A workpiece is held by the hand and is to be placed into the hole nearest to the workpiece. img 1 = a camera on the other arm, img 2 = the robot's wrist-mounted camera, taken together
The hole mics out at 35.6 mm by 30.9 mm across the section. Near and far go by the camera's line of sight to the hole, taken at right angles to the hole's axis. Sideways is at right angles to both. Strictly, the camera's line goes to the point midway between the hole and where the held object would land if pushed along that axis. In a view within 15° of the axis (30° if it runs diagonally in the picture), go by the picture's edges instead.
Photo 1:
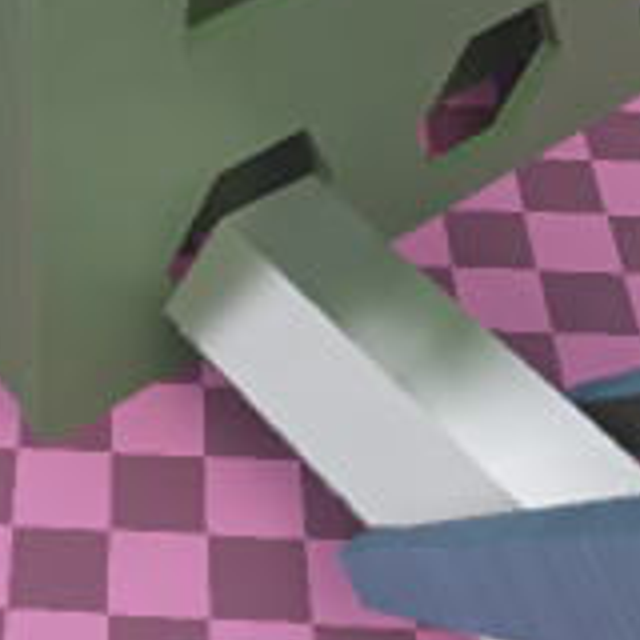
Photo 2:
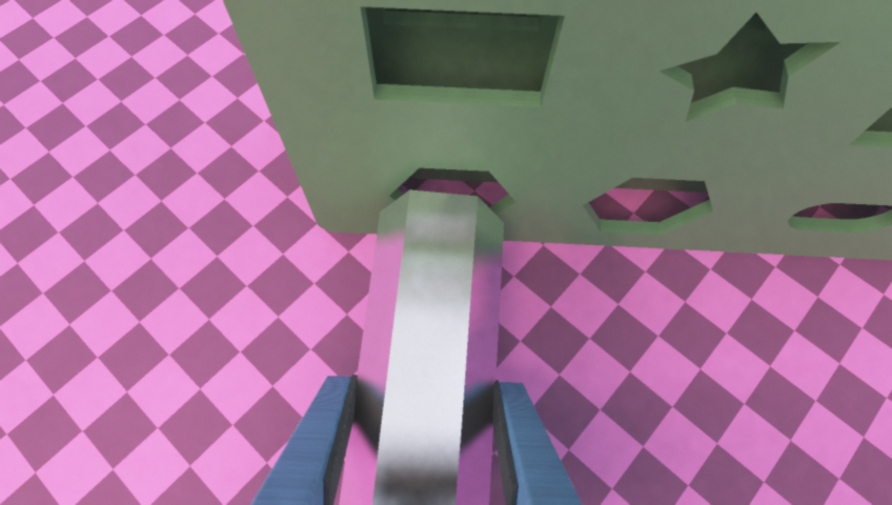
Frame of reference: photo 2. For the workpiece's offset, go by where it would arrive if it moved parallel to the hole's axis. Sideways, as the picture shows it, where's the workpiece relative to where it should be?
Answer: Too far left
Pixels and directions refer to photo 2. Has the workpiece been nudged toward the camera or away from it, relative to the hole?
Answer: Away from it
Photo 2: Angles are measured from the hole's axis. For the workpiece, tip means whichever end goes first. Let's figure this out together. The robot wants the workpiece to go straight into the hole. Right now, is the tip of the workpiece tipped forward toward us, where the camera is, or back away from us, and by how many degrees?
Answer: Forward toward us, 2.8 degrees.
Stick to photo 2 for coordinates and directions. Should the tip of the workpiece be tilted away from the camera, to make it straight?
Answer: Yes
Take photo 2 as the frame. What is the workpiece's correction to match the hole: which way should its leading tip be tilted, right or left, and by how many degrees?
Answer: Left, 2.0 degrees
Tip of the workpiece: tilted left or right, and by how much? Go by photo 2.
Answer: Right by 2.0°
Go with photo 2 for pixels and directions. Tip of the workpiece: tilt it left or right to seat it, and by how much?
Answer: Left by 2.0°
